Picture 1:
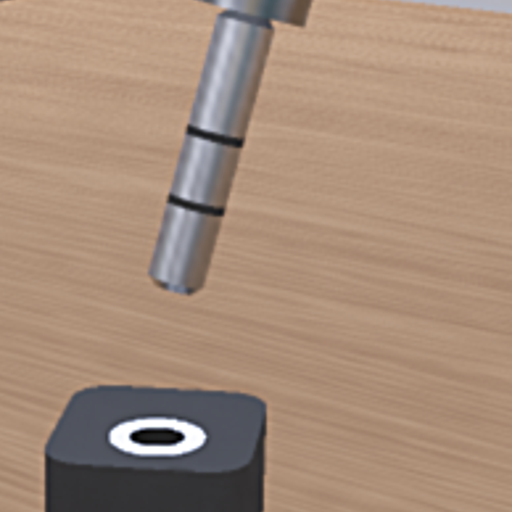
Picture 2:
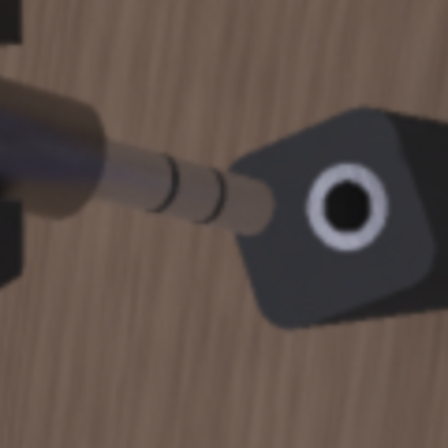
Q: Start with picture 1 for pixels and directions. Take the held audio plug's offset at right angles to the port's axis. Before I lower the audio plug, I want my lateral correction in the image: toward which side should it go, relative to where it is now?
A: The left.

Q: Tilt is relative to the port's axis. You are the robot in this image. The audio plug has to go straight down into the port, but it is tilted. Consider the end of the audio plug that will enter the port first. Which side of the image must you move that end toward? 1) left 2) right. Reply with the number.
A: 2

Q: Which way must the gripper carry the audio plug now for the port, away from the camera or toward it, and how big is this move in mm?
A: Toward the camera, 4 mm.

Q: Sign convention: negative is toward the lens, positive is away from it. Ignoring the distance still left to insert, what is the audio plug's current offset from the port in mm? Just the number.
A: 4

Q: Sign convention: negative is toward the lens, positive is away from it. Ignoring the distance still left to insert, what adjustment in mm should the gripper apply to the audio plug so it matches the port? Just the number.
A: -4

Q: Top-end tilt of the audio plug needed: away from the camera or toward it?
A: The top end needs tilting 9° toward the camera.
